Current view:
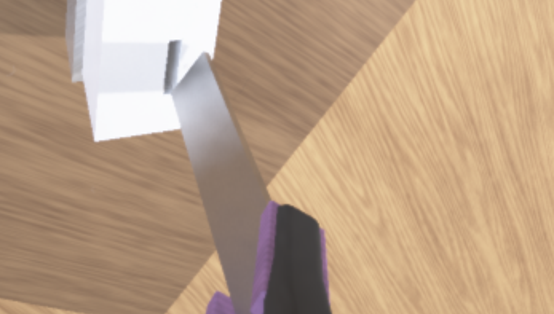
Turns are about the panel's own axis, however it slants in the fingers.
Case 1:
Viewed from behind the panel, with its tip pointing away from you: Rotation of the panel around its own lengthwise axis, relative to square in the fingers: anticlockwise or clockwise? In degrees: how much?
clockwise, 5 deg
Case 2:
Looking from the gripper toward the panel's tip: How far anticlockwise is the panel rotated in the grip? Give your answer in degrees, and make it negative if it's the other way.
-5
